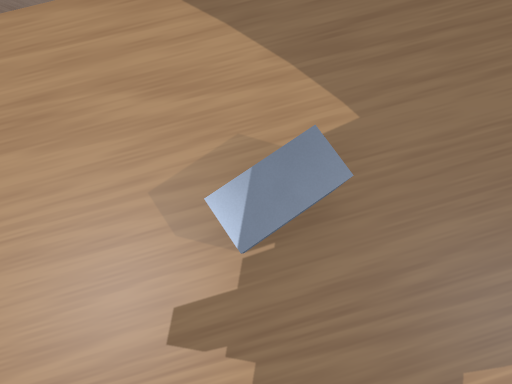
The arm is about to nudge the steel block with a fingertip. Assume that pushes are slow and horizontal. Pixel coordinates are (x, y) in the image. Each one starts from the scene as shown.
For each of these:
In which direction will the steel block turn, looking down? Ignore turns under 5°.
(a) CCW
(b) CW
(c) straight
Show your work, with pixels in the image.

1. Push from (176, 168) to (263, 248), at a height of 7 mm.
Center of mass: (276, 195)
Looking along the push, its line passes 23 mm right of the center of mass.
Pushing on the right turns it counterclockwise.
Answer: a

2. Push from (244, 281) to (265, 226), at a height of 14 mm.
Center of mass: (276, 195)
Looking along the push, its line passes 1 mm right of the center of mass.
The fingertip meets that side 55° from head-on, so it slides along it, and the force ends up left of the center of mass.
That turns it clockwise.
Answer: b

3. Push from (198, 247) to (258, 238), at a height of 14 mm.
Center of mass: (276, 195)
Looking along the push, its line passes 20 mm right of the center of mass.
Pushing on the right turns it counterclockwise.
Answer: a

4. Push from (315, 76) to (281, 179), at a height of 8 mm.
Center of mass: (276, 195)
The line of the push goes through the center of mass.
The fingertip meets that side 53° from head-on, so it slides along it, and the force ends up left of the center of mass.
That turns it clockwise.
Answer: b

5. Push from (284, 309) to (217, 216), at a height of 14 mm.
Center of mass: (276, 195)
Looking along the push, its line passes 30 mm left of the center of mass.
Pushing on the left turns it clockwise.
Answer: b
